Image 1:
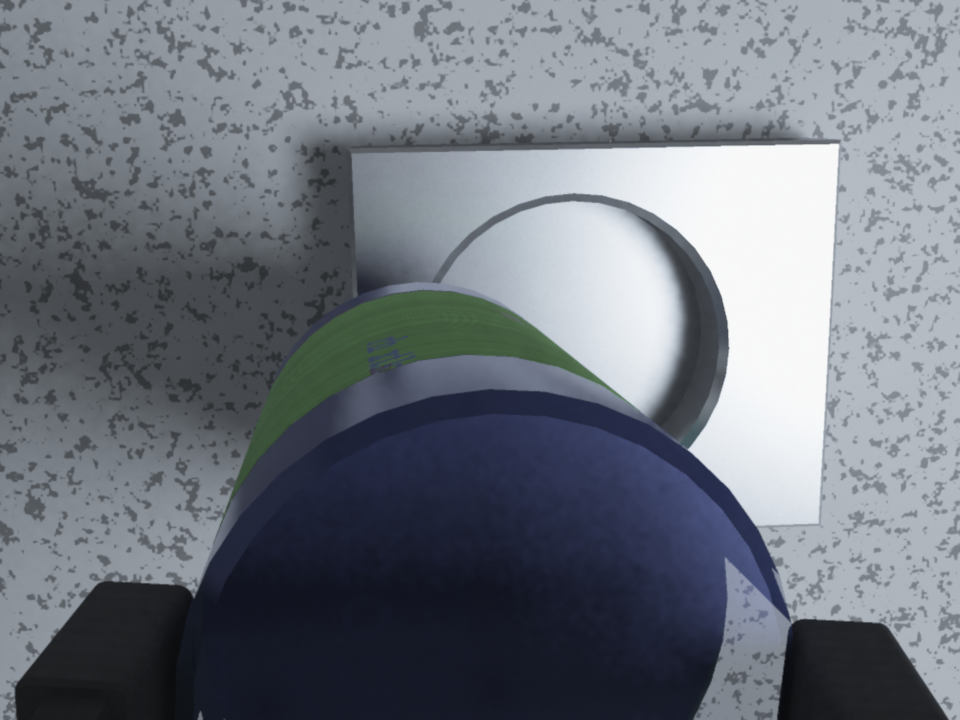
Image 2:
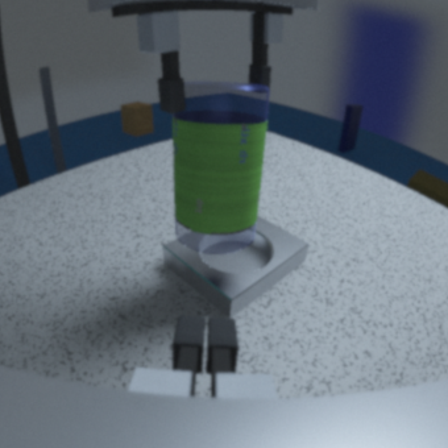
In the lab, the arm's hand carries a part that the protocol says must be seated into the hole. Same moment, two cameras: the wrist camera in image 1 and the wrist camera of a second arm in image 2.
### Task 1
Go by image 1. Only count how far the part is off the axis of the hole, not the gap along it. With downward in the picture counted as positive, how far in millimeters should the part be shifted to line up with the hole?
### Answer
-9.0 mm
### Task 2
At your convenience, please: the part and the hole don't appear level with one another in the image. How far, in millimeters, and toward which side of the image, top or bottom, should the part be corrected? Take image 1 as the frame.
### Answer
Toward the top, 9.0 mm
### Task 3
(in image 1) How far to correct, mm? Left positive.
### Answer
-35.2 mm
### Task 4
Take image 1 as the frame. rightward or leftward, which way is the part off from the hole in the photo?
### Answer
leftward
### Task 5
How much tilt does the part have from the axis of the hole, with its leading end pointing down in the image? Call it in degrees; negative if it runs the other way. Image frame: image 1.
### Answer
+3
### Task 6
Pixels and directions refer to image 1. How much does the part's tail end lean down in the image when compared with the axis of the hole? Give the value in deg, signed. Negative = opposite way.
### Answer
-3
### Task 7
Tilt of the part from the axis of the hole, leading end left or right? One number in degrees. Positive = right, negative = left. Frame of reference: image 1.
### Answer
-4
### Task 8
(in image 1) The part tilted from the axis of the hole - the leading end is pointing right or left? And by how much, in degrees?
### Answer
Left, 4°
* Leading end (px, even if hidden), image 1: (421, 437)
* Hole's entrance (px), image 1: (573, 353)
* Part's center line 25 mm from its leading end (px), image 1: (431, 470)
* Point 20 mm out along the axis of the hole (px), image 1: (586, 372)
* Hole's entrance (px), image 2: (235, 246)
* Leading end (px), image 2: (215, 233)
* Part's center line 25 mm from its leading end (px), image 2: (216, 204)
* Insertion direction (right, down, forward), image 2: [-0.01, 0.78, 0.63]
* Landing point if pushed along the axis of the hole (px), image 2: (213, 268)
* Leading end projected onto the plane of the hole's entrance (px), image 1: (421, 392)
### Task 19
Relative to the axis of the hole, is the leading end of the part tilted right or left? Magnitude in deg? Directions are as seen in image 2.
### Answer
0°
